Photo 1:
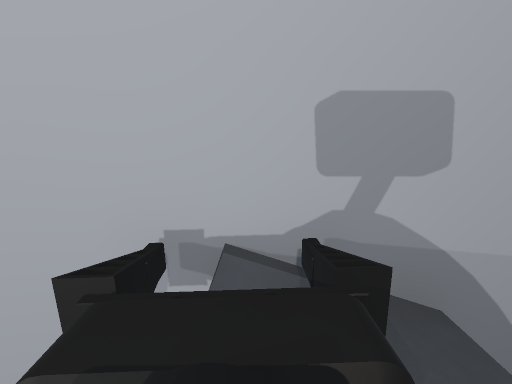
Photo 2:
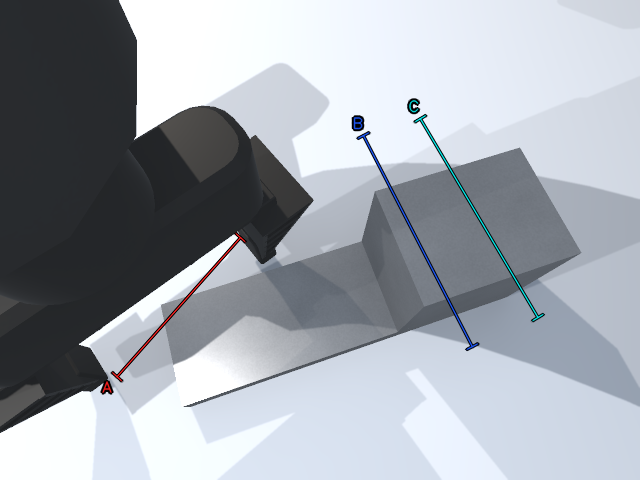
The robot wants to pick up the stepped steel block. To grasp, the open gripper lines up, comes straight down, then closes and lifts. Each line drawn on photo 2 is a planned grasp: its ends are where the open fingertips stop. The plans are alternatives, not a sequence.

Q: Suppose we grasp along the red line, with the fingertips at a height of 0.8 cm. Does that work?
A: No.

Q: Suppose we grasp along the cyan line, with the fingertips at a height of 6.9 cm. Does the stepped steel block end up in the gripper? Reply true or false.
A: false
